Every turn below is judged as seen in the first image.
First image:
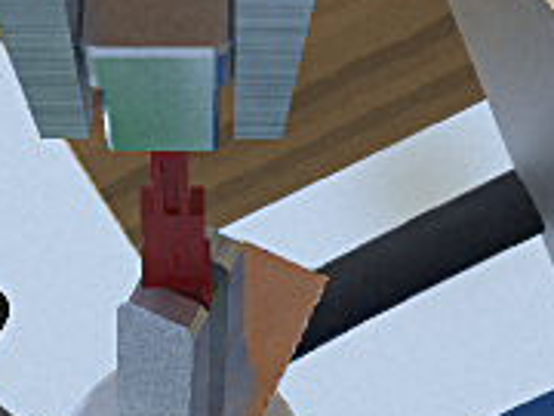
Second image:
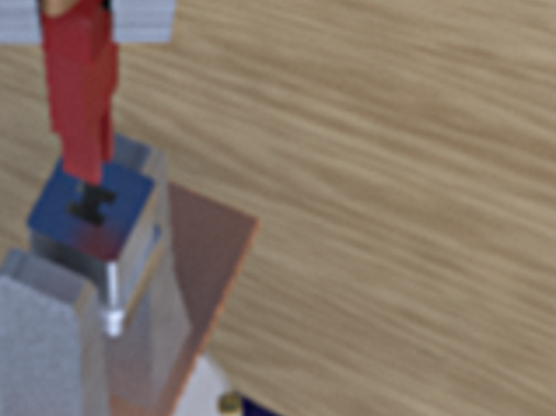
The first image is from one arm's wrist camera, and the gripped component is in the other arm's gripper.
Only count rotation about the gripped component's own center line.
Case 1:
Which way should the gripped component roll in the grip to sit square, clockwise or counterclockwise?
Clockwise
